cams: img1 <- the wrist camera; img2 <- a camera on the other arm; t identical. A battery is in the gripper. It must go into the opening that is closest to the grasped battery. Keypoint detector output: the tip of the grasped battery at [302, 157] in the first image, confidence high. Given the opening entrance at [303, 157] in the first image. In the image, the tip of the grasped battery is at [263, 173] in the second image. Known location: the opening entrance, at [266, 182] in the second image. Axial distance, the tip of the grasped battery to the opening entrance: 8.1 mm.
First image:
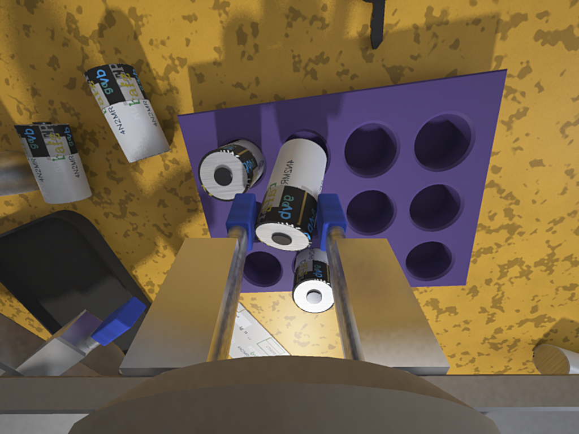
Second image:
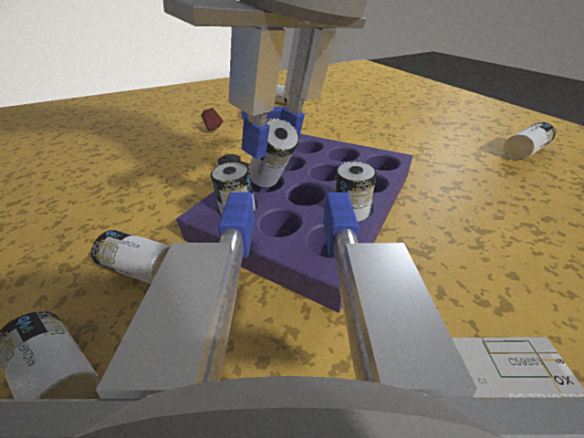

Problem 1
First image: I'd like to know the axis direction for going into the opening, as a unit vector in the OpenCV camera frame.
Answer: [0.09, -0.39, 0.91]

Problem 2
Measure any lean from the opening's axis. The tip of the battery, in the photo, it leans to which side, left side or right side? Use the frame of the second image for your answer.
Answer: left

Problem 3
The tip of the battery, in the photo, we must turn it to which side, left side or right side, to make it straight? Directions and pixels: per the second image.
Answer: right

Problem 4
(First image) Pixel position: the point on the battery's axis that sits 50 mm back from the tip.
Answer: [282, 238]

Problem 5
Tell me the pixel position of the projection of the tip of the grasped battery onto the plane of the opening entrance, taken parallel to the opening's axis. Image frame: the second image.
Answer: [264, 181]

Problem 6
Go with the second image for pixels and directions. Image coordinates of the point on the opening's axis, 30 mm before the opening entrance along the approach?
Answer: [261, 148]

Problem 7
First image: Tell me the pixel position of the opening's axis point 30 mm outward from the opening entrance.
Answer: [300, 168]

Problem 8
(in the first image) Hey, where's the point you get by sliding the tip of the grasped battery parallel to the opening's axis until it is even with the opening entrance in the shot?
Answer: [303, 155]

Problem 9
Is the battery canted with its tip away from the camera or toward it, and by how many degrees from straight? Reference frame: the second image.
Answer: Tip away from the camera, 30.2°

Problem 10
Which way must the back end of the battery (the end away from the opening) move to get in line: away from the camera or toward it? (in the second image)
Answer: Away from the camera

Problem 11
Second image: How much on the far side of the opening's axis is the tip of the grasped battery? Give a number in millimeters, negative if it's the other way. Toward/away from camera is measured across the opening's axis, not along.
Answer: 0.8

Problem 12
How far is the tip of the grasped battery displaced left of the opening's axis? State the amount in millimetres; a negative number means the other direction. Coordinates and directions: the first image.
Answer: 0.2

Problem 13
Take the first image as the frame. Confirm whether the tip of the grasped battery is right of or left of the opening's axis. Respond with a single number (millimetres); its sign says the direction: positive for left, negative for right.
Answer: 0.2
